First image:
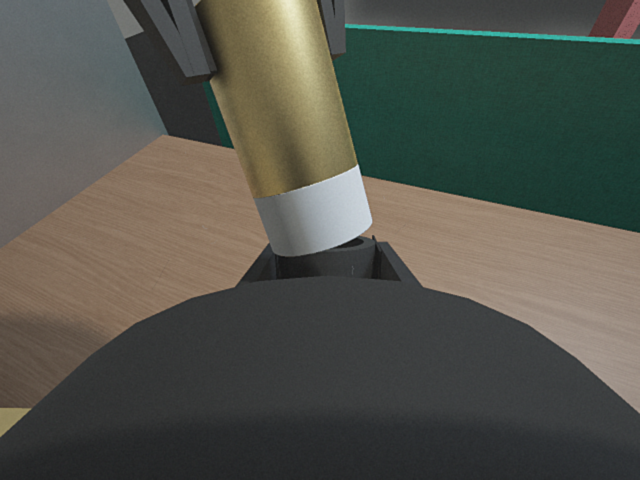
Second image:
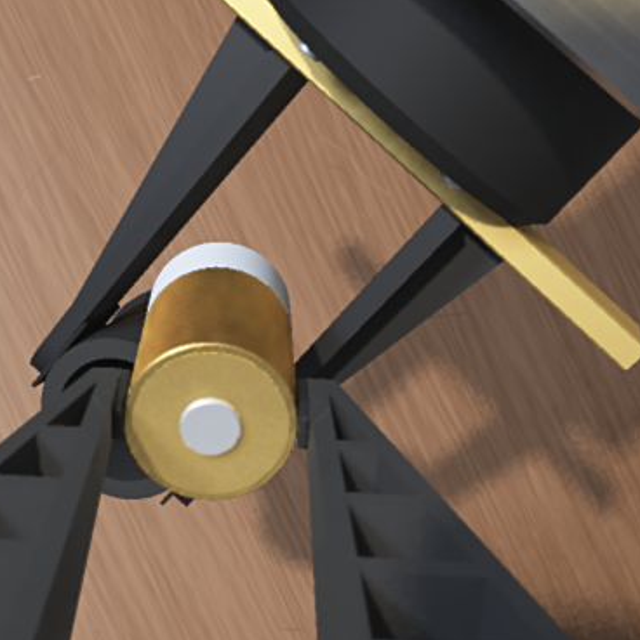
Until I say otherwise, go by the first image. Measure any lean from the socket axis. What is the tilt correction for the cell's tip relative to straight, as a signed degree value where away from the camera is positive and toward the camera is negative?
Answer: -8°

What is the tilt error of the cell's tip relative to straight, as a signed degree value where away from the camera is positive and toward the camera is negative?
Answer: +8°

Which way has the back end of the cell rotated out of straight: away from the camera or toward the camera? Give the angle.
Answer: Toward the camera, 8°

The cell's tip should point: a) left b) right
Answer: a

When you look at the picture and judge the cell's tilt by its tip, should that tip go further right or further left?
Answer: The tip should go further left.

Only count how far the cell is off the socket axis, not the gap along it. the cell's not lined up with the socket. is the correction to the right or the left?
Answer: to the right

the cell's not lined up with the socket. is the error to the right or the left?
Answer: to the left

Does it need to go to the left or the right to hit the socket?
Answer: right

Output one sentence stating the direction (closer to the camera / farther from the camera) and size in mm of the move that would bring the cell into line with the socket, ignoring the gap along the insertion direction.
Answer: Move it 38.4 mm farther from the camera.
